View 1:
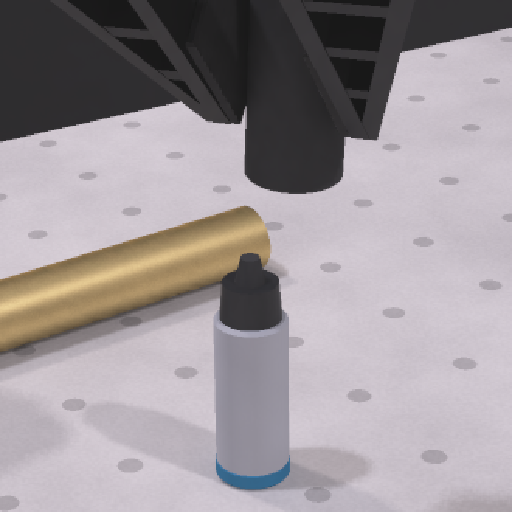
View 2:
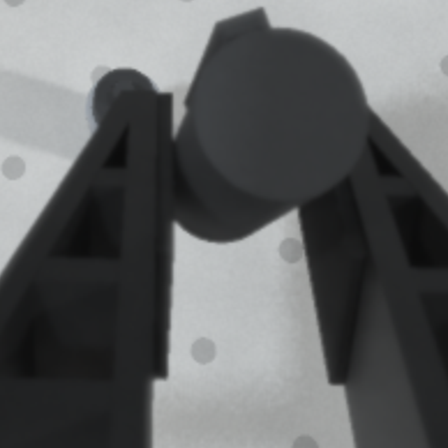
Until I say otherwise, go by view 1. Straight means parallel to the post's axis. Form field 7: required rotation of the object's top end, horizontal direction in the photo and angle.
Left, 2°
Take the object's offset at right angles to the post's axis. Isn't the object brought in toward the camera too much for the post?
Yes
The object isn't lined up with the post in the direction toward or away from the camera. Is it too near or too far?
Too near
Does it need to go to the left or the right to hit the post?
left
